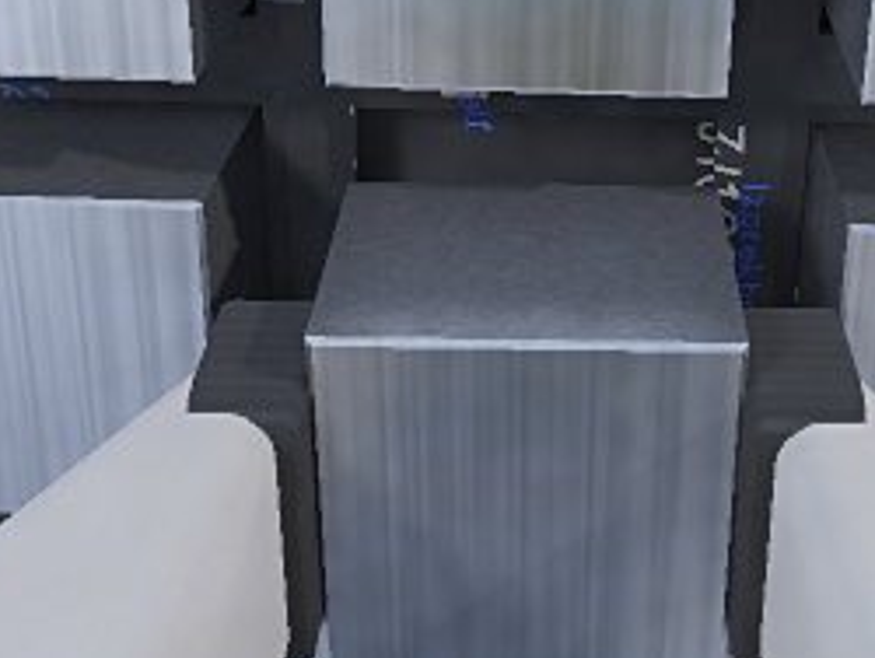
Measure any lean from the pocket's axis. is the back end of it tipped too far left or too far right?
right
